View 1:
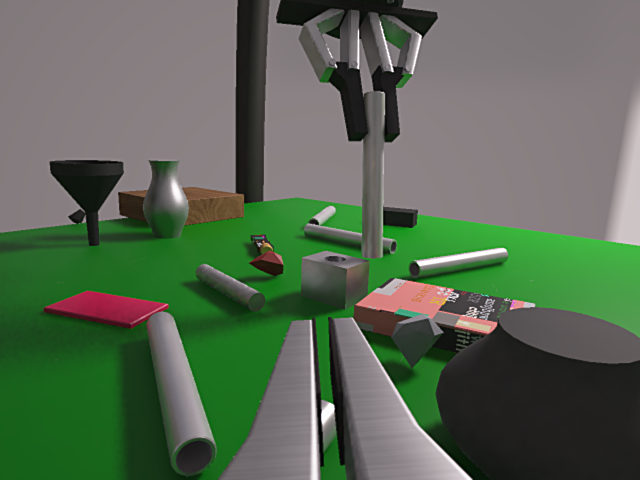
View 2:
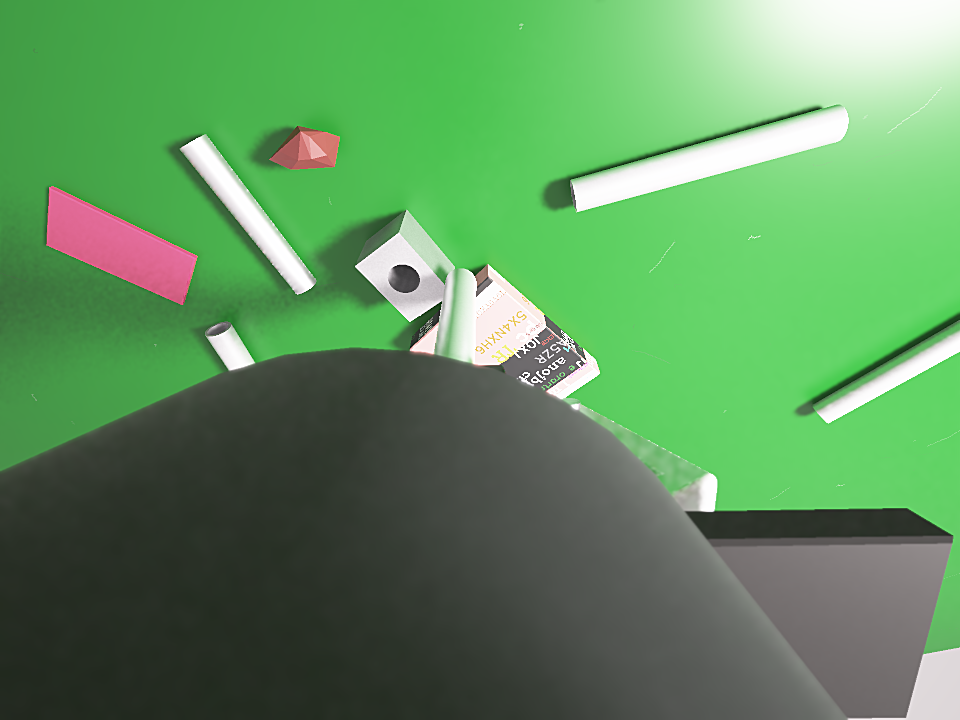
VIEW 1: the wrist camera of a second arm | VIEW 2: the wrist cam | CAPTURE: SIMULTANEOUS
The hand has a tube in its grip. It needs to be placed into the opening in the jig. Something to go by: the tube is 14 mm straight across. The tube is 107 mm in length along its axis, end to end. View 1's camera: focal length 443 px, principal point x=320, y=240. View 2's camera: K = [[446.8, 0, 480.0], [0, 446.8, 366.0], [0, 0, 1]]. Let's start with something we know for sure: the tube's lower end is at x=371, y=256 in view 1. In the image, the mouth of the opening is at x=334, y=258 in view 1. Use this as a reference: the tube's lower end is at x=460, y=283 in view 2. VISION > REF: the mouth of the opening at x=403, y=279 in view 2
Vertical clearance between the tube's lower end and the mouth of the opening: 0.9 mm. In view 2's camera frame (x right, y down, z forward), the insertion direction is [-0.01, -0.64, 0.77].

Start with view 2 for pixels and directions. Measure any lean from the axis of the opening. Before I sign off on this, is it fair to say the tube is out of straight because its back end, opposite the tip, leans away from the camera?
No
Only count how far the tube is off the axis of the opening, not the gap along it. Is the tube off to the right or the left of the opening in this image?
The right
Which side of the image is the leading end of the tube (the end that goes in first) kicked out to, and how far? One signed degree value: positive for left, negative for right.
-2°
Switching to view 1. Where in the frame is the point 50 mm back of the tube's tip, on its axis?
x=372, y=182
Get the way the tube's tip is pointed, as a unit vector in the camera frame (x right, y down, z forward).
[0.00, 0.99, 0.12]
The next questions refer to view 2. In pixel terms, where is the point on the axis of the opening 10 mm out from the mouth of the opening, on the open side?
x=400, y=290
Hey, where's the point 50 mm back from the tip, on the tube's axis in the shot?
x=456, y=337
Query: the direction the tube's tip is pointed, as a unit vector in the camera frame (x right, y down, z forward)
[0.00, -0.55, 0.84]
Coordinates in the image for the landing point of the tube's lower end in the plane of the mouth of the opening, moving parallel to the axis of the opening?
x=461, y=282
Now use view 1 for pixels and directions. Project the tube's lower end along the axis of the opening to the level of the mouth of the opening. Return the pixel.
x=371, y=257
